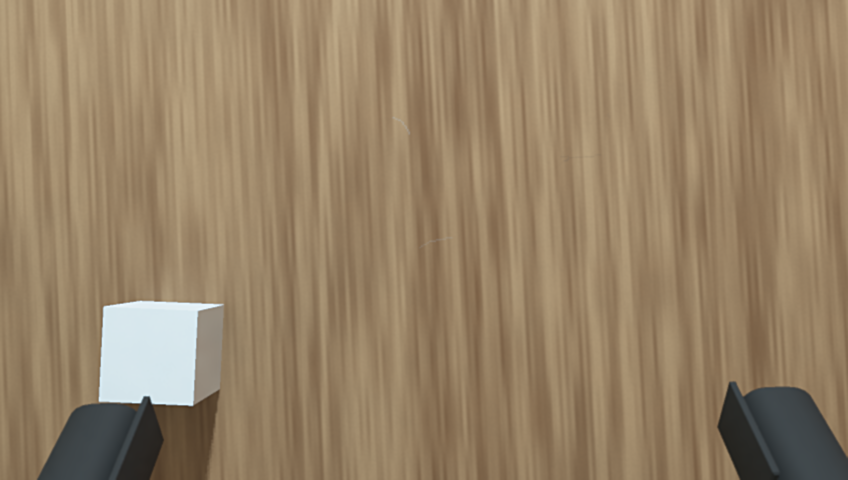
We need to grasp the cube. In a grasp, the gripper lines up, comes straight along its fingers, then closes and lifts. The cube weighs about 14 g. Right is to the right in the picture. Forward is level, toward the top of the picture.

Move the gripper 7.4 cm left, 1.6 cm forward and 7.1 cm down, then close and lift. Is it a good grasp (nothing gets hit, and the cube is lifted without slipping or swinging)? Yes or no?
Yes
